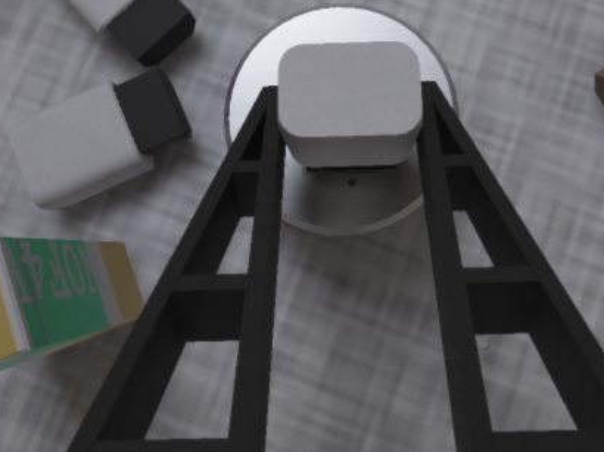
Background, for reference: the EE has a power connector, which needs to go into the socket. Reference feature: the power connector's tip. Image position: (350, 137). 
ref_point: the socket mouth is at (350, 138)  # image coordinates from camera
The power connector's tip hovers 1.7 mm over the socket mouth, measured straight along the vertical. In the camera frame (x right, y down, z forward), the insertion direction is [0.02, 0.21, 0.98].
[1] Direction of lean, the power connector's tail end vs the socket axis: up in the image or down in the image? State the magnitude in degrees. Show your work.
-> Tip at (350, 137)
30 mm back along its center line: (349, 106)
If it were straight, that would be at (349, 113)
The difference has a component of 7.1 px up in the image
At about 5.23 px/mm, that's 7.1 / 5.23 = 1.4 mm
Its tail end leans asin(1.4 / 30) = 3° that way, so its tip points down in the image
=> Up, 3°
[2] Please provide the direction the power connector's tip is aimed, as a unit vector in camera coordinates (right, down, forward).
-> [0.02, 0.26, 0.97]
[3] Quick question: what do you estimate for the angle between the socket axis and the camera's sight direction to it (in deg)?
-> 9°
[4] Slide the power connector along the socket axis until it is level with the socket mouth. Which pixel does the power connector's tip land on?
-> (350, 138)
